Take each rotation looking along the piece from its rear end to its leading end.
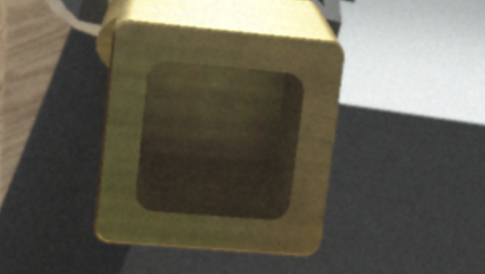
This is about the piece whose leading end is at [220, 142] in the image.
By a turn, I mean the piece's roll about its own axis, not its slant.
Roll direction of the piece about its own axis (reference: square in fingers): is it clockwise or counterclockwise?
clockwise
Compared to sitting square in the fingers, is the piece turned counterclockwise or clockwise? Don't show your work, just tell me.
clockwise
